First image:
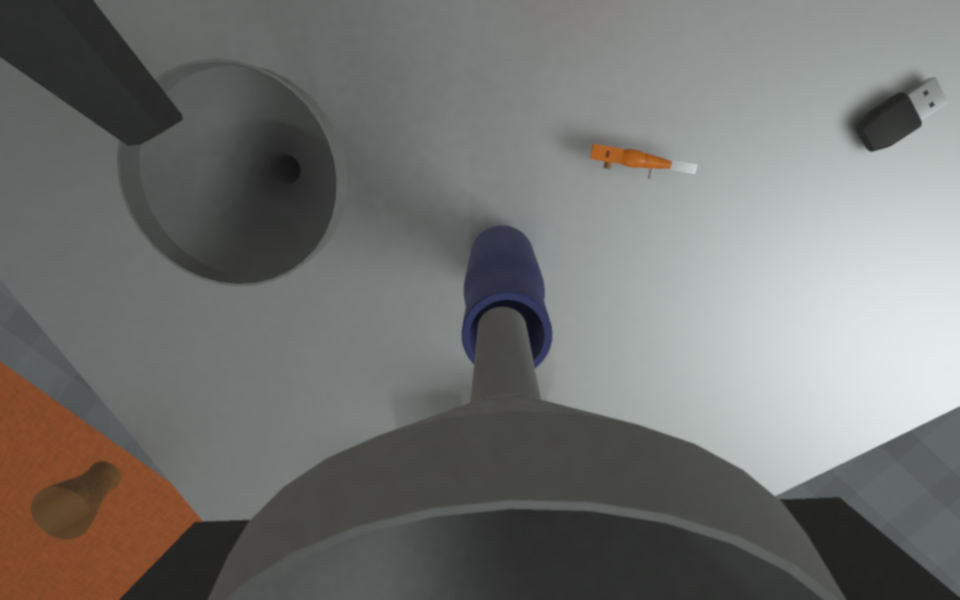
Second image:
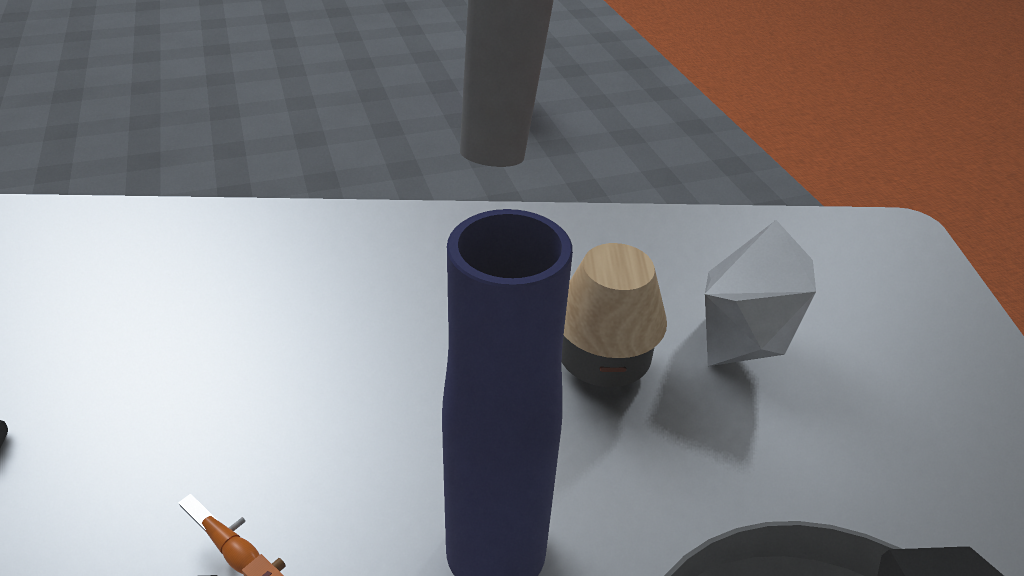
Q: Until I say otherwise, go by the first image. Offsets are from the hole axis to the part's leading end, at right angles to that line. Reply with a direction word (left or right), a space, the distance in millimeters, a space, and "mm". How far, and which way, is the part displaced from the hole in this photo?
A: left 1.1 mm

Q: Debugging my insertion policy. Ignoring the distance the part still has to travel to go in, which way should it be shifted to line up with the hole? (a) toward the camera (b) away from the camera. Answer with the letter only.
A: b

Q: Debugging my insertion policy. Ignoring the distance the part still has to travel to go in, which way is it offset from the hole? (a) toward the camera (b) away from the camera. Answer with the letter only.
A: a

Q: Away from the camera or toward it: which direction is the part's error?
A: Toward the camera.

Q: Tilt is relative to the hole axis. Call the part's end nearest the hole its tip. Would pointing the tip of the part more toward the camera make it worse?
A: Yes

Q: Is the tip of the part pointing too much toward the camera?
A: Yes

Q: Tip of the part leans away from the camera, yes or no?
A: No
